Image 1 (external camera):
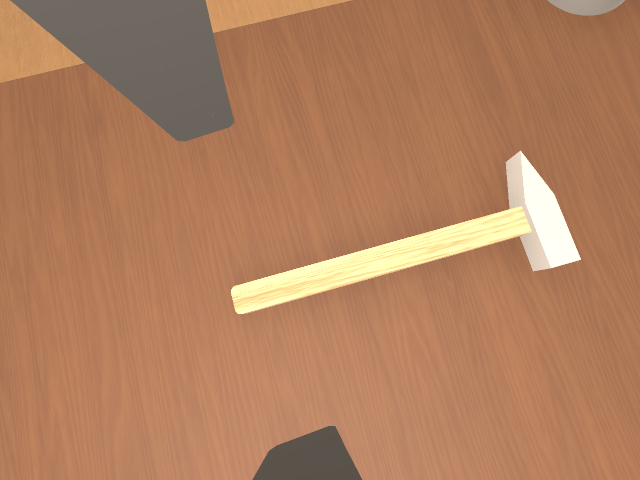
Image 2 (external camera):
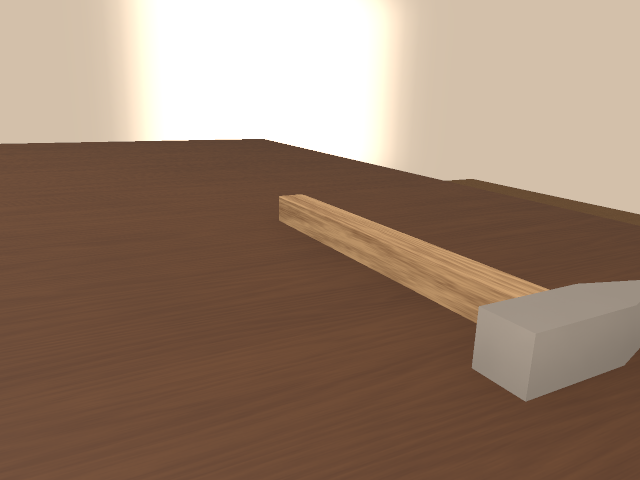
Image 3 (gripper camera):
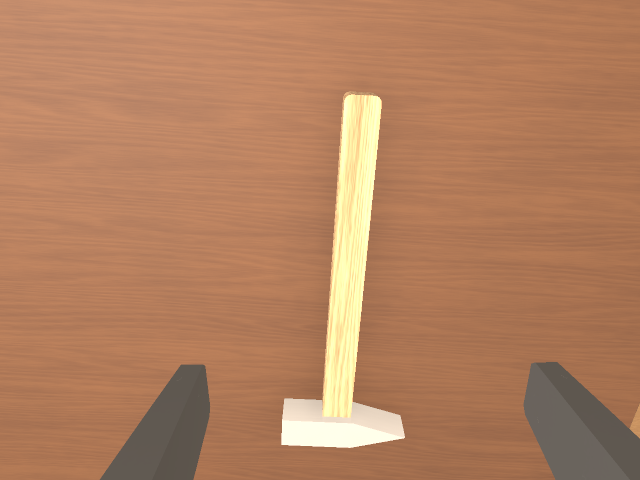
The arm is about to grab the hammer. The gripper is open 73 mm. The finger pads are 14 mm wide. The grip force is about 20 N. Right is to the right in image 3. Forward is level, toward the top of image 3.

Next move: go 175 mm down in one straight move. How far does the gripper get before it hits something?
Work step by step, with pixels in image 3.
Path of the gripper's tip: (367, 385) to (339, 180)
Height above the table: 200 mm to 25 mm
Nothing is in the way.
Answer: All the way
